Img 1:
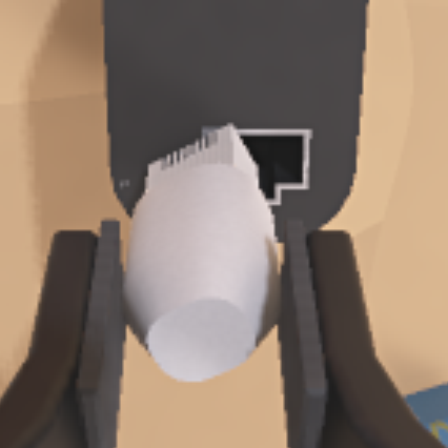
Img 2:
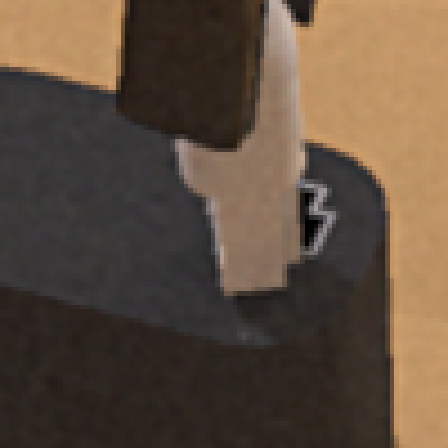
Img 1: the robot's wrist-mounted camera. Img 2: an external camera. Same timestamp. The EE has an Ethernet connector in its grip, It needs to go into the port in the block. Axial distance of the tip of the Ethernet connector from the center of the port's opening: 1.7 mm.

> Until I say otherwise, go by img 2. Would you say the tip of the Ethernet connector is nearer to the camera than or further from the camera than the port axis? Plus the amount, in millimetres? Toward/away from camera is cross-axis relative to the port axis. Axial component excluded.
Nearer, 6.2 mm
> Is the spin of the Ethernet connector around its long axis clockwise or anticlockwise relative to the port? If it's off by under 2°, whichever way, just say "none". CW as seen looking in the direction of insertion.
Anticlockwise
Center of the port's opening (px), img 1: [255, 159]
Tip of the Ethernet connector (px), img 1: [202, 165]
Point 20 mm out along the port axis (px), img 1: [265, 237]
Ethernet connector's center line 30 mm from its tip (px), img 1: [201, 294]
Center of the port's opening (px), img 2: [269, 221]
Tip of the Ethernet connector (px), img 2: [247, 252]
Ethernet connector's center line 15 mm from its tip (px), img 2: [240, 154]
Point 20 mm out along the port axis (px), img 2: [262, 89]
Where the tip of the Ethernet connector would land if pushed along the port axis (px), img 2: [248, 263]
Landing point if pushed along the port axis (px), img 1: [202, 159]
